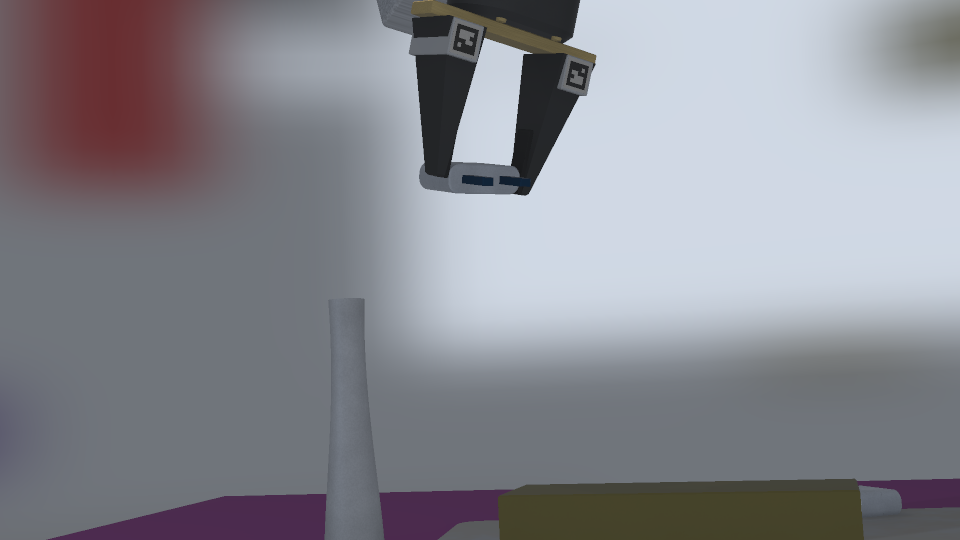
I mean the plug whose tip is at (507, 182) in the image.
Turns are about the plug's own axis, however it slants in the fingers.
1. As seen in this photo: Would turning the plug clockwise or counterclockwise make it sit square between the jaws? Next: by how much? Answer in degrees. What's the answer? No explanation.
clockwise, 9.4°
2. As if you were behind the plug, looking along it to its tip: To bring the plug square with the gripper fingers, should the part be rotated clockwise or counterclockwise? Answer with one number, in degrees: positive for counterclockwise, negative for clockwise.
9.4
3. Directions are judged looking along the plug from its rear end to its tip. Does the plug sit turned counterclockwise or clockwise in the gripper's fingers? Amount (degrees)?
clockwise, 9.4°
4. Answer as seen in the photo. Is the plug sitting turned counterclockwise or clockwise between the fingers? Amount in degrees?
counterclockwise, 9.4°
